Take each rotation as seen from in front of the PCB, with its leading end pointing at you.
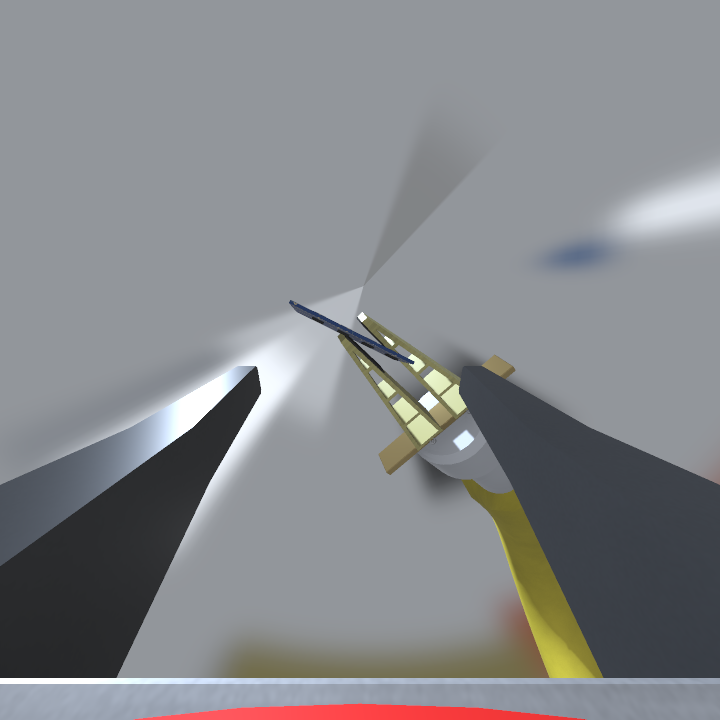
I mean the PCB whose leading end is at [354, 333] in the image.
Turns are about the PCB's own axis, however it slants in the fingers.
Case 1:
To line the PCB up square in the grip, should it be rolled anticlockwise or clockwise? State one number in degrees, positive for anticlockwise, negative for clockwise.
-20
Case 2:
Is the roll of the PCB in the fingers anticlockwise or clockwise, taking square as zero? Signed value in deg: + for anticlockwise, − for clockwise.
20
